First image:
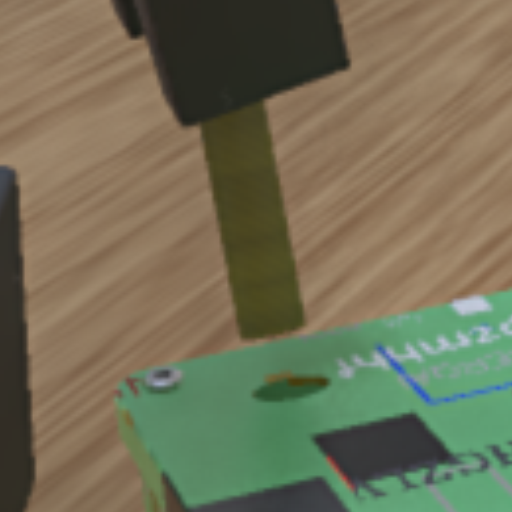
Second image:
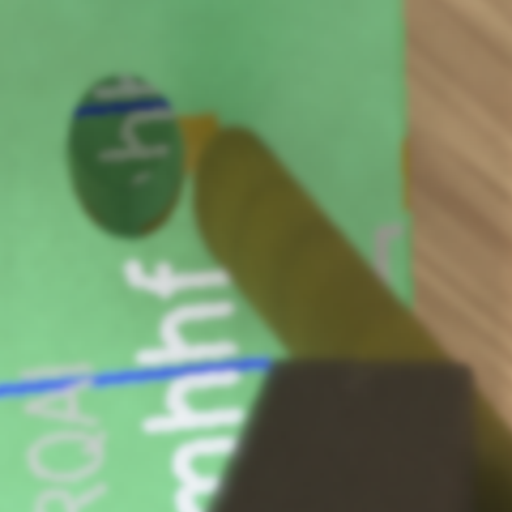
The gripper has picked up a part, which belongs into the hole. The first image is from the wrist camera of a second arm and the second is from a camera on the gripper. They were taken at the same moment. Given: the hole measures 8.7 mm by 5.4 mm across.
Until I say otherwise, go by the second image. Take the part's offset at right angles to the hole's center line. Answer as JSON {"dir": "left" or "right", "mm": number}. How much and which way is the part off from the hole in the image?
{"dir": "right", "mm": 4.5}

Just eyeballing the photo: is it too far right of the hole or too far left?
It's too far right.

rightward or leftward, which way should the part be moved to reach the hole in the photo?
leftward

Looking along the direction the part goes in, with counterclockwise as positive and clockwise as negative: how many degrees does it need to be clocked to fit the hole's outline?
-4°

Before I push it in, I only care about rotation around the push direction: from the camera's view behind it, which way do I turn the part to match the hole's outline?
Clockwise

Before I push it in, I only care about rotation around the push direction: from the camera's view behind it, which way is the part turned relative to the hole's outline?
Counterclockwise

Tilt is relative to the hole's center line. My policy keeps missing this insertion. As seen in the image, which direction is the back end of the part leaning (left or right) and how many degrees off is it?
Right, 15 degrees
